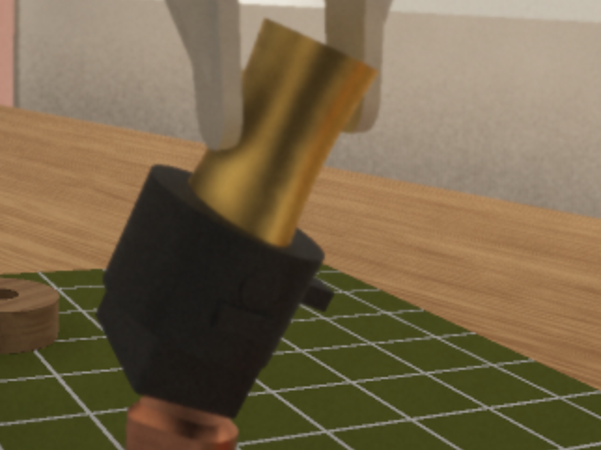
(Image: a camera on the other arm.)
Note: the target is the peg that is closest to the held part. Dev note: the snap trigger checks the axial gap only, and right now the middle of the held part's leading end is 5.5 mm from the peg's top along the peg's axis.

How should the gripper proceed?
Tilt the held part's tail end 21 deg left, pivoting on its bottom. Turn it 40 deg counterclockwise, as seen from its tail end. Move the held part 3.5 mm right and 2.5 mm closer to the camera. Then slide it straight on.
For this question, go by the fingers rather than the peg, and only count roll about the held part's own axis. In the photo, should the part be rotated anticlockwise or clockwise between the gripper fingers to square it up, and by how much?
It should be rotated 3° anticlockwise between the fingers.
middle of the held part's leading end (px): (161, 365)
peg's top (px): (182, 409)
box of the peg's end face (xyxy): [140, 394, 226, 425]
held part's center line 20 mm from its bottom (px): (223, 239)
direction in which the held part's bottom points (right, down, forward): [-0.41, 0.84, 0.35]
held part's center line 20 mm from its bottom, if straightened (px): (171, 225)
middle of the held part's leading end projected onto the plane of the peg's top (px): (159, 400)
